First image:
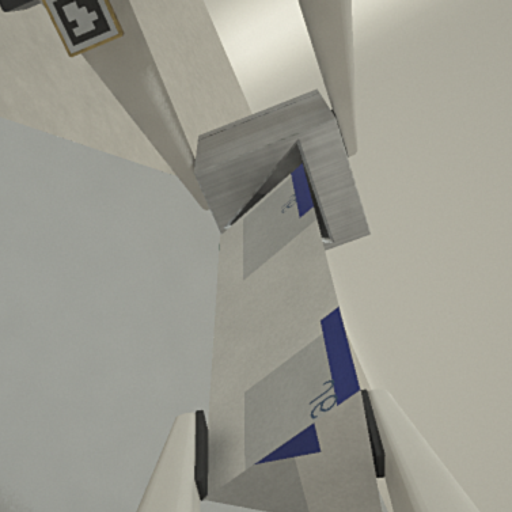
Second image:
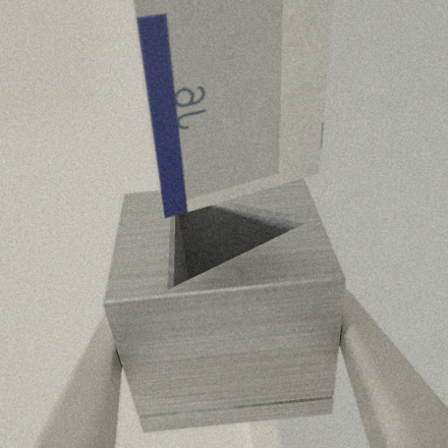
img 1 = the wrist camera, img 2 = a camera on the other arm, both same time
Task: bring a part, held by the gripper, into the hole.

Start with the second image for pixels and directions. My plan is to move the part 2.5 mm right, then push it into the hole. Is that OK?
Not yet. That move goes the wrong way. Twist the part 8° counterclockwise, as seen from its tail end. Shift the part 2.5 mm left. Then push it straight in.
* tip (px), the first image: (281, 222)
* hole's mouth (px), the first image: (285, 205)
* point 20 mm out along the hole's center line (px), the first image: (291, 229)
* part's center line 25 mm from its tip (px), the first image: (286, 259)
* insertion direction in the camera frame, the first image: [-0.07, -0.52, 0.85]
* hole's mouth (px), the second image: (217, 228)
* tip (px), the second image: (224, 174)
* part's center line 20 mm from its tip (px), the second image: (219, 74)
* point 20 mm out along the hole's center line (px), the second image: (209, 145)
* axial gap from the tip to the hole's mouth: 13.6 mm
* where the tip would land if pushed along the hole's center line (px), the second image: (229, 228)
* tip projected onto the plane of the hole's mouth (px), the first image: (278, 206)

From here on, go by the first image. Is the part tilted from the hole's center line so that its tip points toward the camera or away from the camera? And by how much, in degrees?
toward, 1°
